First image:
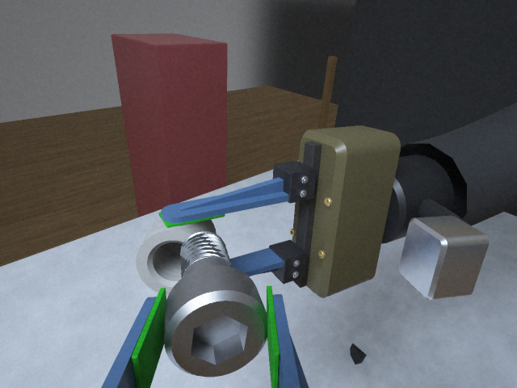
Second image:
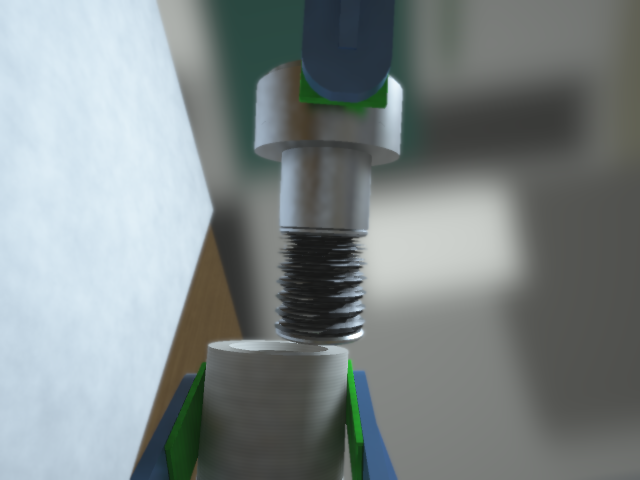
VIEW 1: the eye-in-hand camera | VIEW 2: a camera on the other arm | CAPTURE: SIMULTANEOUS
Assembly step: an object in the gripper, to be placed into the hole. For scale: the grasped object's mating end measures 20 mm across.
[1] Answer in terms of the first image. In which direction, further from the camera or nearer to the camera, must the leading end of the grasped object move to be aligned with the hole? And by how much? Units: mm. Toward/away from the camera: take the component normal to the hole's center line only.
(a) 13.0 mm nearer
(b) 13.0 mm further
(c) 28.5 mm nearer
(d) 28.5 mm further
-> b
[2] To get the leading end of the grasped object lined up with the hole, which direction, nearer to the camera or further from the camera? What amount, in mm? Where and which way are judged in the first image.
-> Further, 13.0 mm
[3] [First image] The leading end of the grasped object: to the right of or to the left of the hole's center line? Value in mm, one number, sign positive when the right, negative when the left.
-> 10.6
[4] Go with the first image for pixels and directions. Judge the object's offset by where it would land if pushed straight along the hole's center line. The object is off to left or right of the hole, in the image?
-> Right
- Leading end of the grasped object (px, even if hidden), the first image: (203, 250)
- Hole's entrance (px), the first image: (174, 264)
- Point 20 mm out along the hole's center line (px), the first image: (165, 290)
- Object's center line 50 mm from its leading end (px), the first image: (217, 330)
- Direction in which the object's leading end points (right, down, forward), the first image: [-0.24, -0.32, 0.91]
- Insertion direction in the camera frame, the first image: [-0.06, -0.32, 0.94]
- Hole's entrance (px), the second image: (279, 346)
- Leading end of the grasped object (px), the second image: (319, 333)
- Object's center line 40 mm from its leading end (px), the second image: (327, 150)
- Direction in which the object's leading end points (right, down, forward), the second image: [-0.04, 1.00, 0.02]
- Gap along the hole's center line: 4.5 mm
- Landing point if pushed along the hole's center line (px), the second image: (318, 355)
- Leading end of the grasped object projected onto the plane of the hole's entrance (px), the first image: (204, 245)
